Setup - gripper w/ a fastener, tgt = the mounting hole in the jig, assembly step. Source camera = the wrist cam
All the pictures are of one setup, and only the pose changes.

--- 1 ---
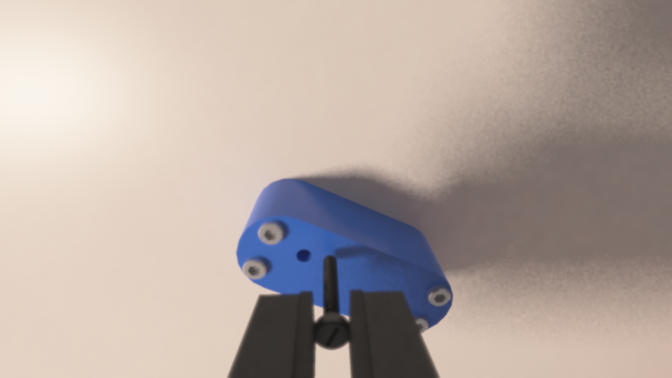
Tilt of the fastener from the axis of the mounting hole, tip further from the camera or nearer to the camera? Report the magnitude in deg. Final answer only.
Further, 3.6 degrees
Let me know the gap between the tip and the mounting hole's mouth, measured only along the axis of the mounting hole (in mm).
2 mm

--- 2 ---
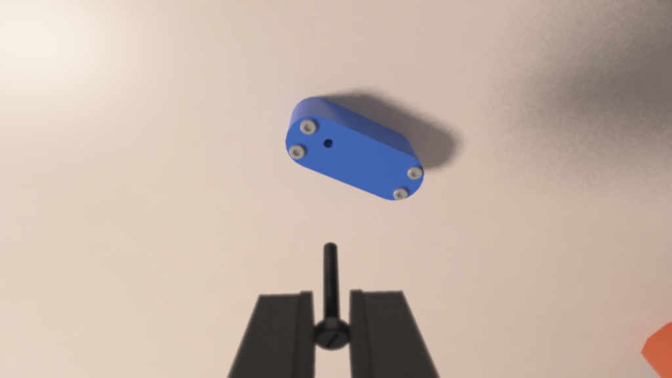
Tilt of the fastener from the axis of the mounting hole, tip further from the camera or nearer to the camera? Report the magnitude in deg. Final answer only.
0.0 degrees
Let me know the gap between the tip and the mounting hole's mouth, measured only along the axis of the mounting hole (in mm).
52 mm

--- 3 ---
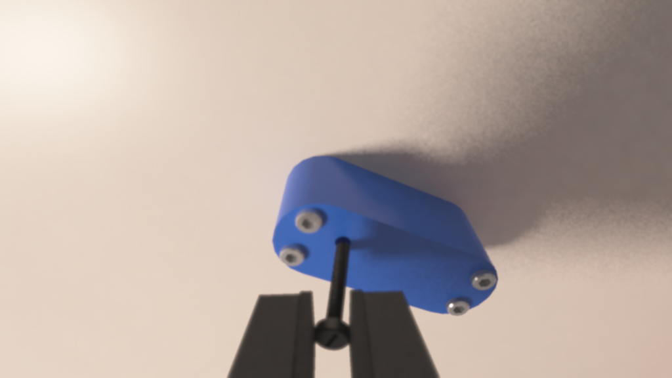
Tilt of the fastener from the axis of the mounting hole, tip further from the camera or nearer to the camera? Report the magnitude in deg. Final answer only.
Further, 0.1 degrees
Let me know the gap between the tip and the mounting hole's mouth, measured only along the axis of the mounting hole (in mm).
0 mm
